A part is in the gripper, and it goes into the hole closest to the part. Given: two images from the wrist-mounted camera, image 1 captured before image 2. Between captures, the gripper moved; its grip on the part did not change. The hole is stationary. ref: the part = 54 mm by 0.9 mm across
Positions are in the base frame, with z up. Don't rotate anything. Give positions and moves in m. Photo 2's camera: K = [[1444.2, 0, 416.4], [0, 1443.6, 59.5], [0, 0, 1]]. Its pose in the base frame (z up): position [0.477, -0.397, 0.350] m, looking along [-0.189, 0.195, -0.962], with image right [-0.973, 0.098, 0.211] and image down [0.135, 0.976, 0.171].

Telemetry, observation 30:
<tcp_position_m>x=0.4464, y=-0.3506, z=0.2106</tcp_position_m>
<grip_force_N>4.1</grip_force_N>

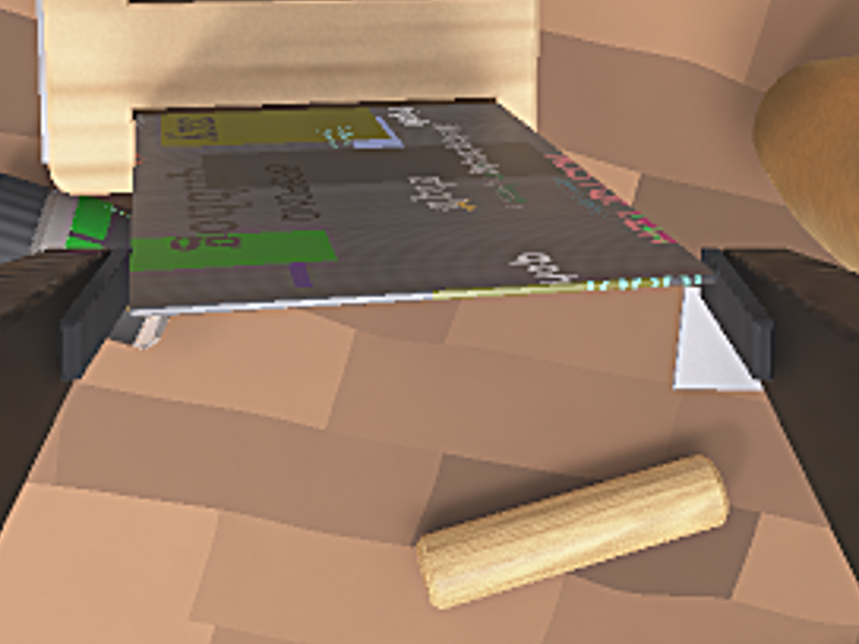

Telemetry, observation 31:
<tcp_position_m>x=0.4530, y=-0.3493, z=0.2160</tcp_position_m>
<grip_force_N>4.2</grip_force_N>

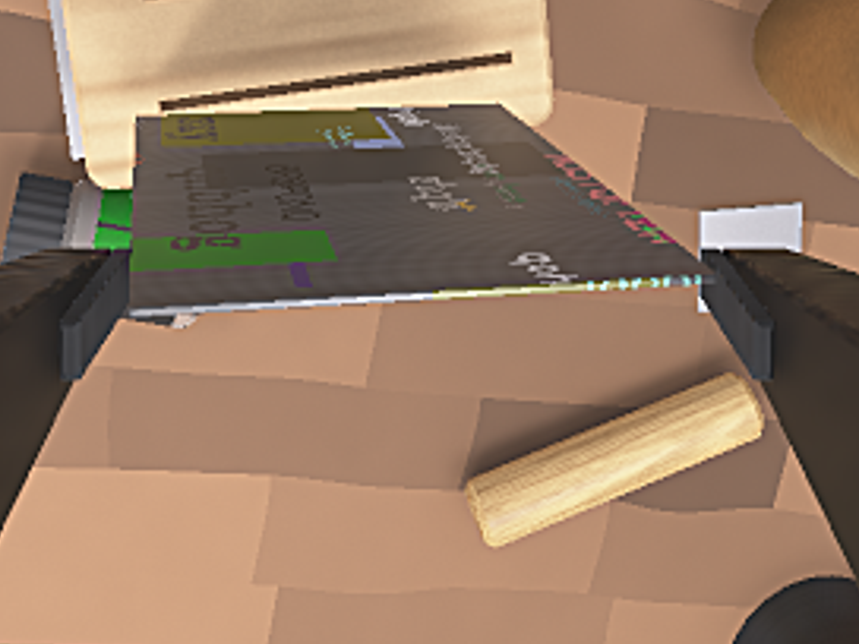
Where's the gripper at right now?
x=0.4530, y=-0.3493, z=0.2160
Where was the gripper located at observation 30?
x=0.4464, y=-0.3506, z=0.2106
